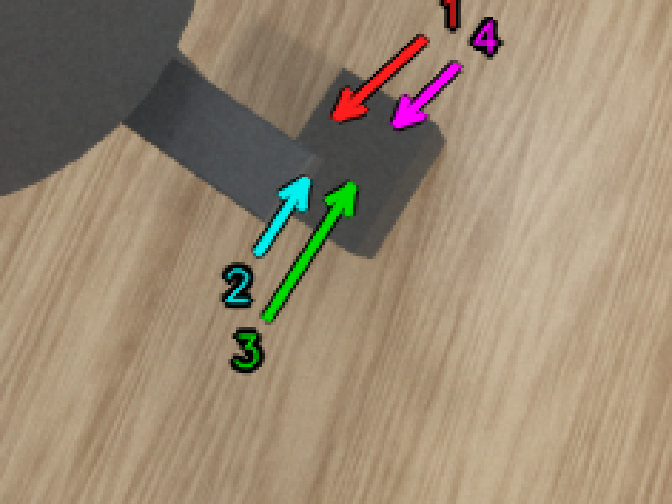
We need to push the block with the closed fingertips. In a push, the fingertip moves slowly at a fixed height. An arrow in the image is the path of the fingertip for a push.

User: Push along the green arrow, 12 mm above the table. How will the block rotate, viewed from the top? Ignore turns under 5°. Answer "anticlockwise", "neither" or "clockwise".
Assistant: neither
